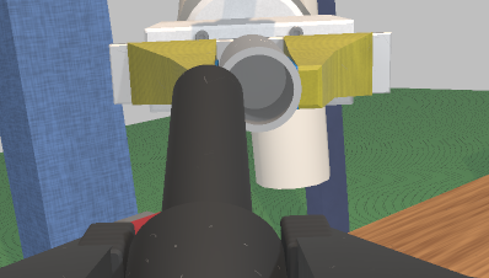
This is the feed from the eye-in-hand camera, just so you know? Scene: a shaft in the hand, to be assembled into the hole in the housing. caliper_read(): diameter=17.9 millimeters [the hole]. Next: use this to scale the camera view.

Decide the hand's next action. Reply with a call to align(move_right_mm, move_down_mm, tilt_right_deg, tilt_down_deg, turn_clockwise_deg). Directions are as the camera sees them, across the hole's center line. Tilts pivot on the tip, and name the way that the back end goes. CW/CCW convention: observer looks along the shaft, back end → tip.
align(12.5, 0.6, -1, -21, 0)
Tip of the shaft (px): (207, 96)
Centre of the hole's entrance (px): (258, 90)
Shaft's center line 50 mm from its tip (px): (206, 240)
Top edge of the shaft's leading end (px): (207, 64)
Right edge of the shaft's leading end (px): (243, 96)
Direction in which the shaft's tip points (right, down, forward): [-0.02, -0.59, 0.80]
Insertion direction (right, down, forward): [0.01, -0.27, 0.96]
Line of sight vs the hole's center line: 8 deg
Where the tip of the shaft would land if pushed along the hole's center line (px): (209, 87)
